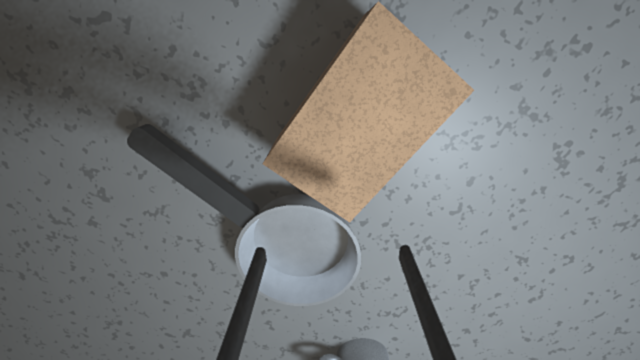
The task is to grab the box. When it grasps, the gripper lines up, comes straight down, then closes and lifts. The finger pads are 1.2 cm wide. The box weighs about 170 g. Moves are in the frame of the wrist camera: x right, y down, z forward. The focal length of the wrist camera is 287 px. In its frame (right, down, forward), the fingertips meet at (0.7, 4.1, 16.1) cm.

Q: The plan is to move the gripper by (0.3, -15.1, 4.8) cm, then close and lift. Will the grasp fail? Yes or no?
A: Yes

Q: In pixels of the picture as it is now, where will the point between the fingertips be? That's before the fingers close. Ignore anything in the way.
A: (333, 30)

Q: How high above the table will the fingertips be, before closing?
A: 2.5 cm

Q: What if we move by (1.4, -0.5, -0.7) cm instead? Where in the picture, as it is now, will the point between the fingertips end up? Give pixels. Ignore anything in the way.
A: (357, 248)

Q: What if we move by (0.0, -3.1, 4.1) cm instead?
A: (329, 195)

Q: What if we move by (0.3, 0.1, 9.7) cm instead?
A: (331, 226)

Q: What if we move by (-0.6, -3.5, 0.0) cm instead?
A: (321, 190)

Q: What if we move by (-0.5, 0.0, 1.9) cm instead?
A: (323, 245)

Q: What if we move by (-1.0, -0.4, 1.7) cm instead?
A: (314, 240)

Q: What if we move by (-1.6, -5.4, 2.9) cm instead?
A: (306, 160)

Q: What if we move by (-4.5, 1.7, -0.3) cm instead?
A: (250, 284)
